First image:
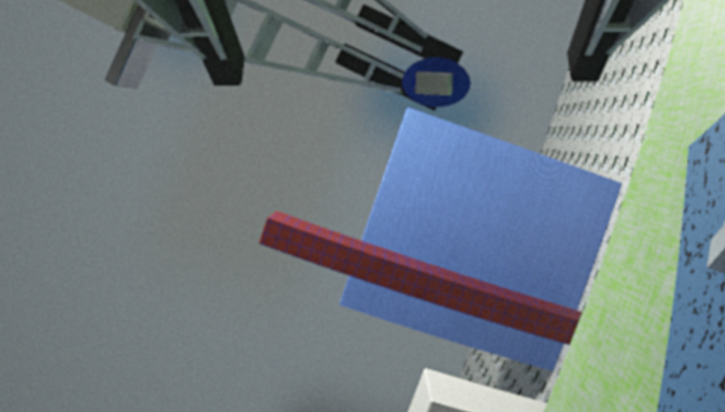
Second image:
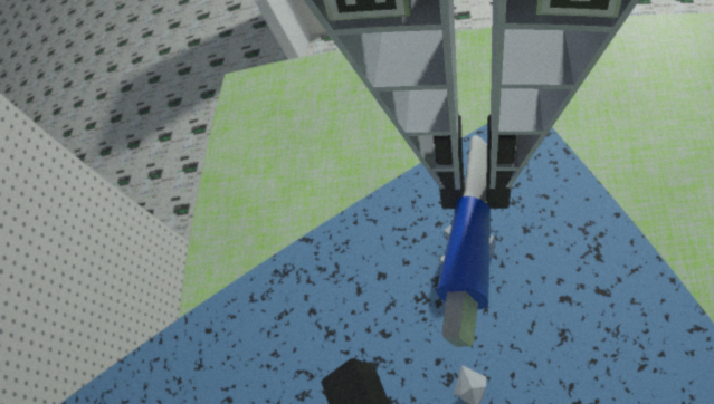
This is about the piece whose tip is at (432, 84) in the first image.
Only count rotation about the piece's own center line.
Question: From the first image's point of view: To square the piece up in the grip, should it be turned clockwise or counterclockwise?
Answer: Clockwise
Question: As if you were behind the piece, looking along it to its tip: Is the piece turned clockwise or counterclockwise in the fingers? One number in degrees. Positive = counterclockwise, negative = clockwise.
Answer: -23
